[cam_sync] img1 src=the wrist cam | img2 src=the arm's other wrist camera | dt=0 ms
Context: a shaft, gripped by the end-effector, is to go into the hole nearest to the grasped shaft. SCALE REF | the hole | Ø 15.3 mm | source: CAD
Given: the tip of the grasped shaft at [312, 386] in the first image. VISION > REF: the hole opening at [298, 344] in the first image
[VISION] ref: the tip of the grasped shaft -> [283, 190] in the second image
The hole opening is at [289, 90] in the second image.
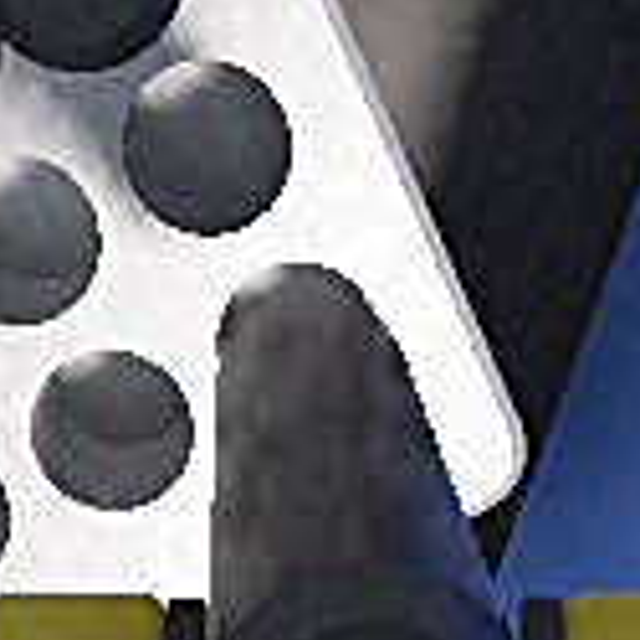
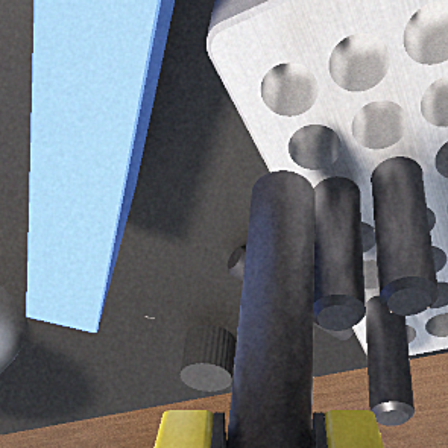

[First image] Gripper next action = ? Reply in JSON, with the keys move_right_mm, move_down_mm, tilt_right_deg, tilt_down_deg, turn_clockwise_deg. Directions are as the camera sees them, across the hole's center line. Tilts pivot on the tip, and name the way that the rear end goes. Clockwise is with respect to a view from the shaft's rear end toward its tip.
{"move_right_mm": 0.0, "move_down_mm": 3.6, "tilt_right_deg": 0, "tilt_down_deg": 0, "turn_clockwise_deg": 0}
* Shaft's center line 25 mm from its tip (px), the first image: [325, 466]
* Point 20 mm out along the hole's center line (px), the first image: [305, 390]
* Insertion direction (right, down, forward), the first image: [-0.06, -0.35, 0.93]
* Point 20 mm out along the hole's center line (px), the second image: [286, 137]
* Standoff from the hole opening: 35.4 mm
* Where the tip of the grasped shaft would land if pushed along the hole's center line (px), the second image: [288, 103]
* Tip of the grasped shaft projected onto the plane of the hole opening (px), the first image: [298, 304]
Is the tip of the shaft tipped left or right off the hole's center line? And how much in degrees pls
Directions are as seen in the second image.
0.0°
